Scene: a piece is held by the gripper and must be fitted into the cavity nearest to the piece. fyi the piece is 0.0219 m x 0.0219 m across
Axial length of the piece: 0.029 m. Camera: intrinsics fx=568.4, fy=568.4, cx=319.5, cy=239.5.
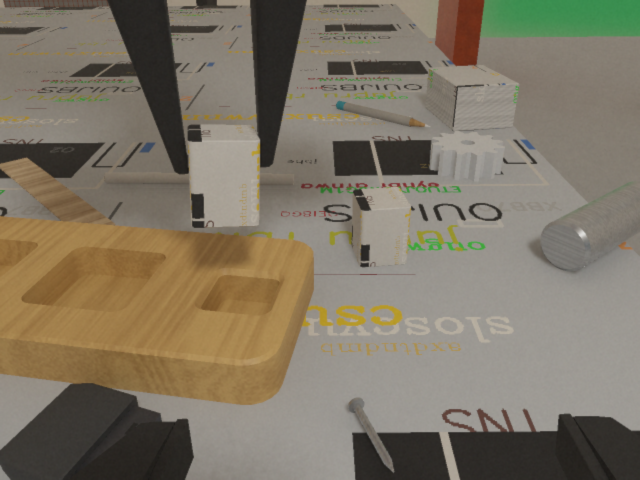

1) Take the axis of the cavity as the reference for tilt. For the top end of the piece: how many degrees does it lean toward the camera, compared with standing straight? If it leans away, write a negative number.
-5°
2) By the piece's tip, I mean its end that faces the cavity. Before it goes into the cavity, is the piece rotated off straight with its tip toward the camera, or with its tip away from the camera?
It's rotated with its tip toward the camera.
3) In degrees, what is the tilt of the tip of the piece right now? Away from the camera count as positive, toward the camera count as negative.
-5°
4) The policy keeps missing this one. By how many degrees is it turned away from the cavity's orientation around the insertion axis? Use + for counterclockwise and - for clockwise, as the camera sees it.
22°
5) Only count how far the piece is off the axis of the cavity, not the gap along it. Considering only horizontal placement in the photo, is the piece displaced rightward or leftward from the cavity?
It's displaced leftward.
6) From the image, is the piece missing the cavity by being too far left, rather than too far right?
Yes
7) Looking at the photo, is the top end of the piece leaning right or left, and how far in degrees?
Right, 4°
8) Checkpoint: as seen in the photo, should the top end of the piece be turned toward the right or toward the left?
left
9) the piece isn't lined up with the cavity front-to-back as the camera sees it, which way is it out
back, away from the camera
